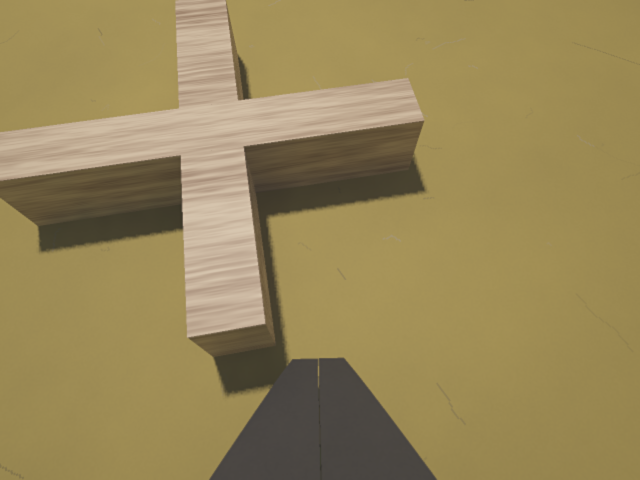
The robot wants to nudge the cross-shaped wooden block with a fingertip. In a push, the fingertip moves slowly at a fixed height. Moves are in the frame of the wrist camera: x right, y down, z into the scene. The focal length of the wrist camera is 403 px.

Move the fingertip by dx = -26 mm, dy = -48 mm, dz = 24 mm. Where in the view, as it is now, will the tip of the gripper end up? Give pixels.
(239, 200)

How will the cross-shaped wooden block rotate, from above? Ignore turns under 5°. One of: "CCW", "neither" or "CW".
CW

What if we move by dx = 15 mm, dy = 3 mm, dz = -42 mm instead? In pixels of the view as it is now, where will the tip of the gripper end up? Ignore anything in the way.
(406, 466)
